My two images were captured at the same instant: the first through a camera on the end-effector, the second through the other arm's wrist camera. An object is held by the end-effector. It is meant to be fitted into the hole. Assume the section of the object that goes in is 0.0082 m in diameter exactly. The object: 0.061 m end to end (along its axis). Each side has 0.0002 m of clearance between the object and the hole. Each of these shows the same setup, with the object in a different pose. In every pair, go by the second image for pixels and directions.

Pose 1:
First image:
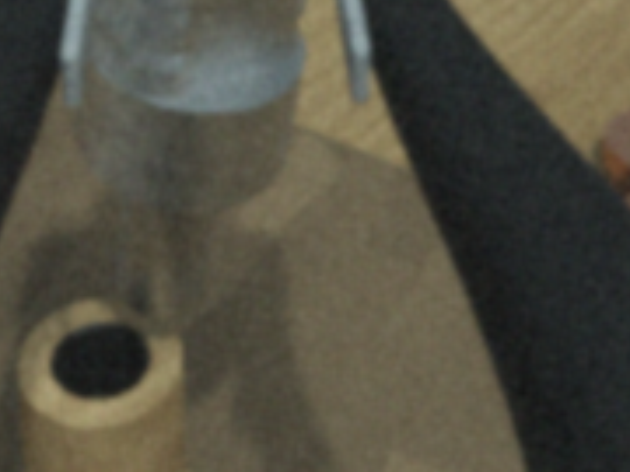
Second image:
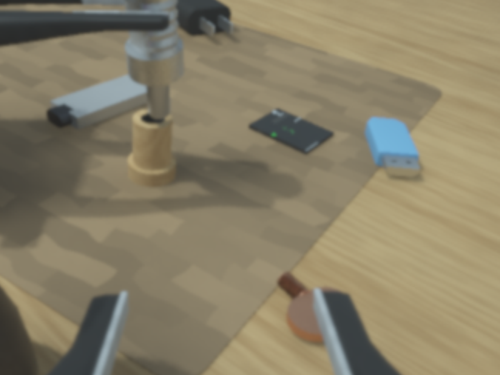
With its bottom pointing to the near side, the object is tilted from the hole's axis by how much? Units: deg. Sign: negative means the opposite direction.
-8
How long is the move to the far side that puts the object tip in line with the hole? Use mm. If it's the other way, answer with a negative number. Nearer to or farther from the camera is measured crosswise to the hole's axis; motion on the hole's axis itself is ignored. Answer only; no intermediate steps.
5.5
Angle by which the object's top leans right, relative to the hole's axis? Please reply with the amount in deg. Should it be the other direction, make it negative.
-5
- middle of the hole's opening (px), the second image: [152, 118]
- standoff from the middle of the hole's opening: 5.3 mm

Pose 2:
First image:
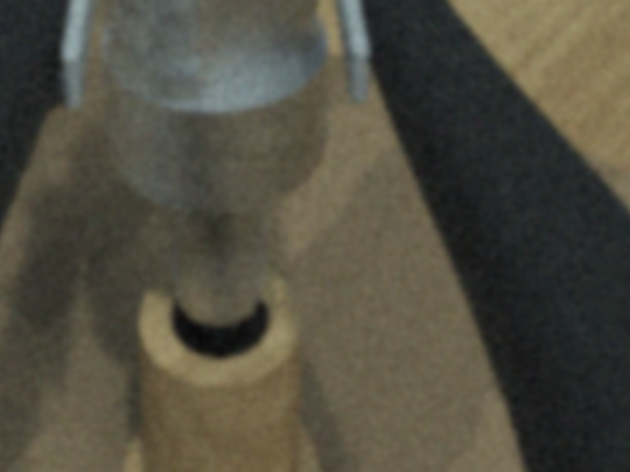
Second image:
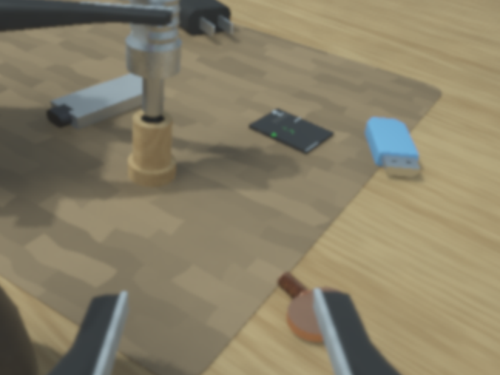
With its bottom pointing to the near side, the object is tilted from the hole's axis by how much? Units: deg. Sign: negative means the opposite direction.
0
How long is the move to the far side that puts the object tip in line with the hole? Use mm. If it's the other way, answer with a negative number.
-0.1
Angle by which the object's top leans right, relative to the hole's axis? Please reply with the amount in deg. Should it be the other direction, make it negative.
0
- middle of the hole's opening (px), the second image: [152, 118]
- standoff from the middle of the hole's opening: 2.7 mm
